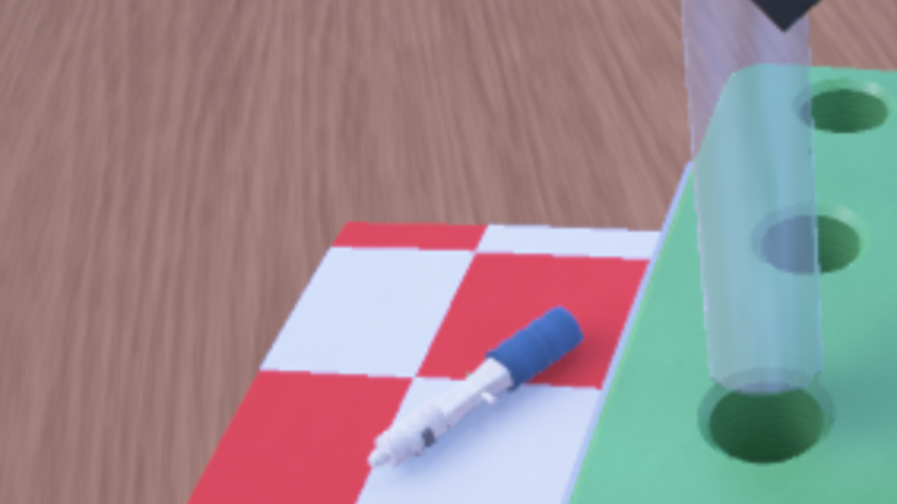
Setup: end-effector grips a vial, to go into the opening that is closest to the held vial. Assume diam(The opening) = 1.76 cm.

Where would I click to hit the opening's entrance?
[766, 413]
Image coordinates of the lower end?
[766, 374]
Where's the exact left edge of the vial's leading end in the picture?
[715, 377]
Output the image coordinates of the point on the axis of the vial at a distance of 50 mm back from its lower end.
[745, 37]
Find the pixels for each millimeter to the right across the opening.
6.6
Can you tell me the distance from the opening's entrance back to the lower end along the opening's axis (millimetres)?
8 mm
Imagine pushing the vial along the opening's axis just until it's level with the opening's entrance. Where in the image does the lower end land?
[768, 413]
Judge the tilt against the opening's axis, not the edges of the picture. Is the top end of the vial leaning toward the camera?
No
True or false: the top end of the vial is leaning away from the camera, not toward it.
True
